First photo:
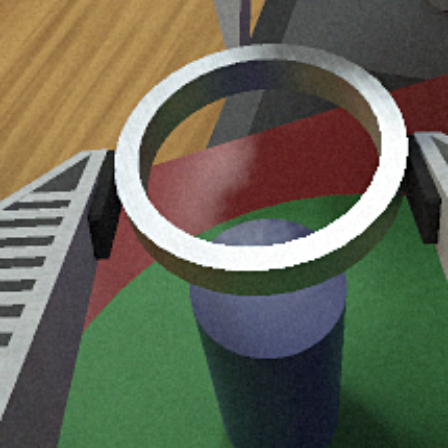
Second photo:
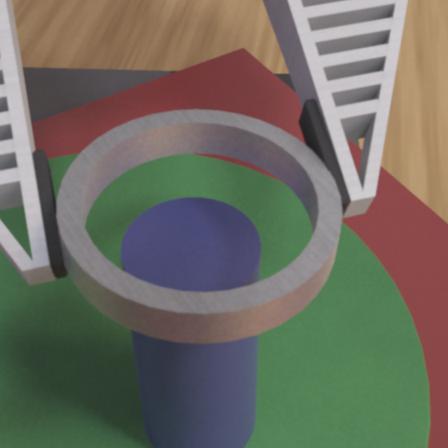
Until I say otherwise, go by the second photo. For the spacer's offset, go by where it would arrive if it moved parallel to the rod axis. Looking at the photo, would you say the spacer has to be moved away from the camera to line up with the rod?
Yes
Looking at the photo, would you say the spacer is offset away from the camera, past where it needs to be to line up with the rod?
No
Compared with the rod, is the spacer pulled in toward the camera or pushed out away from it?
Pulled in
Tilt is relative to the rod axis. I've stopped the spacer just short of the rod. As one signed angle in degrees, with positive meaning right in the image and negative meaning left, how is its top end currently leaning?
3°
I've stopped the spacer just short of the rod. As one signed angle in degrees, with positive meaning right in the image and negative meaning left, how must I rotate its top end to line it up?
-3°
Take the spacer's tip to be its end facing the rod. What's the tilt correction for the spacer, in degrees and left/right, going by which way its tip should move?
3° right
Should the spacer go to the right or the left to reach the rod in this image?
The left
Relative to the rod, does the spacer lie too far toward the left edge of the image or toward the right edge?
It lies too far toward the right edge.
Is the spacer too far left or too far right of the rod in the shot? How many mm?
Right, 2 mm
